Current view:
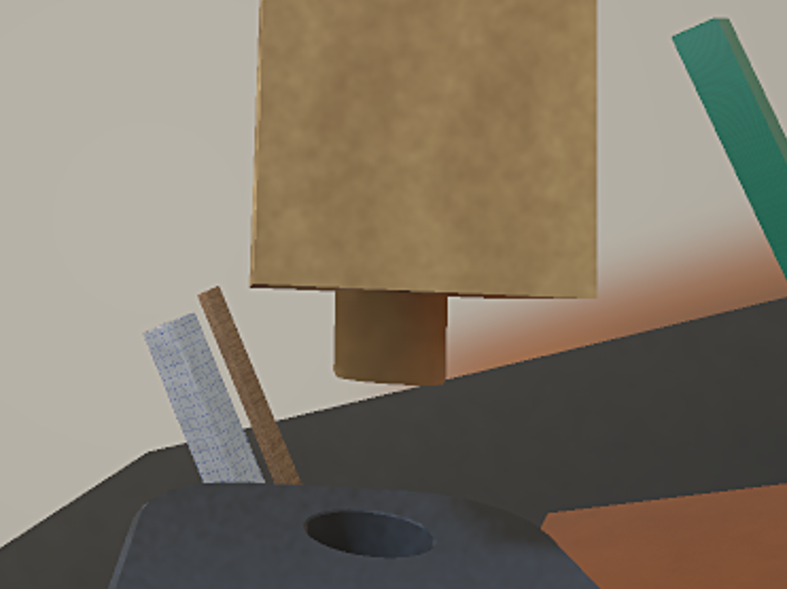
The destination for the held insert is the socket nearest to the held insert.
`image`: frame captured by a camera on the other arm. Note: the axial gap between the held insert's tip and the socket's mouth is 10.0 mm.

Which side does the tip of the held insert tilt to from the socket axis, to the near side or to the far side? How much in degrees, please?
near side, 6 degrees
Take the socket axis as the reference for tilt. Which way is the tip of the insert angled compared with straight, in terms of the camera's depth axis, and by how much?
Toward the camera, 6°
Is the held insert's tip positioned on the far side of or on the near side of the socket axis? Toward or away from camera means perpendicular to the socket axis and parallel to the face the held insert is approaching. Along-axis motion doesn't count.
far side
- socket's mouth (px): (369,531)
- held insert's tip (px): (388,379)
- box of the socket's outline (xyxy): [305, 509, 434, 556]
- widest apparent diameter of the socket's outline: 129 px
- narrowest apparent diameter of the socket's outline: 45 px
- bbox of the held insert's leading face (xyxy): [333, 373, 445, 385]
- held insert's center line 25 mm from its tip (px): (396,19)
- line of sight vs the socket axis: 70 degrees
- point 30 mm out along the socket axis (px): (379,79)
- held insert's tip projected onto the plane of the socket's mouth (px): (385,526)
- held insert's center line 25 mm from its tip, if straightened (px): (397,9)
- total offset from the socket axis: 1.7 mm
